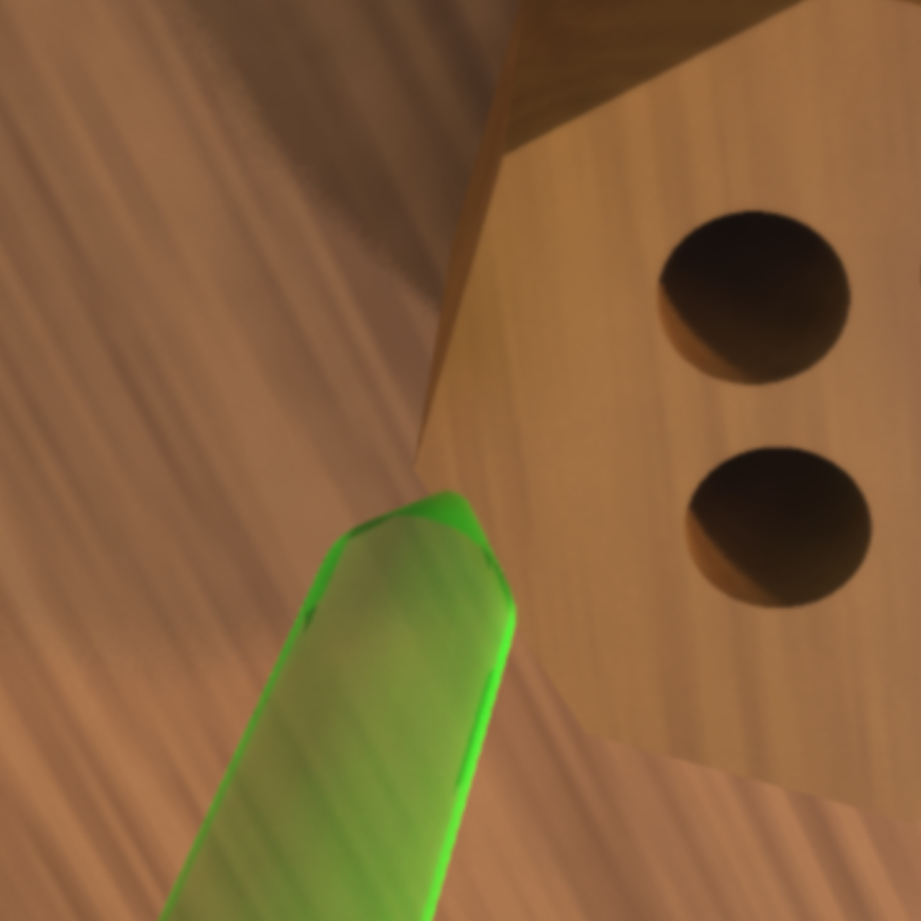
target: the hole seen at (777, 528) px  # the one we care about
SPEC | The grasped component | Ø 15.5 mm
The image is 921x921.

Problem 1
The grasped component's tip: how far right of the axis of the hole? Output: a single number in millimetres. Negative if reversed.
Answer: -27.7
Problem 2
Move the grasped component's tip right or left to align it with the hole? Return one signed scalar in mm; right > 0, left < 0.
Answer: +27.7
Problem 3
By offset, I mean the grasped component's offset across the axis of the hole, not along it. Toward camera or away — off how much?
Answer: 7.4 mm toward the camera.
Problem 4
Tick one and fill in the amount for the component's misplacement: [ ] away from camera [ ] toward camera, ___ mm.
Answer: Toward camera, 7.4 mm
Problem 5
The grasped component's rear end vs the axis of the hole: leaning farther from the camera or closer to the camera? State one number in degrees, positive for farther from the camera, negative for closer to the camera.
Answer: -1
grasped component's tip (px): (449, 511)
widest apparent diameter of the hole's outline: 188 px
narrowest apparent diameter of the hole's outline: 162 px
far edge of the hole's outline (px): (776, 608)
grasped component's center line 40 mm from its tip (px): (332, 828)
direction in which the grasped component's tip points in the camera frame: [0.22, -0.29, 0.93]
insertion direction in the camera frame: [0.10, -0.31, 0.95]
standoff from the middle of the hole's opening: 10.5 mm
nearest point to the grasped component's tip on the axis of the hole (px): (787, 597)
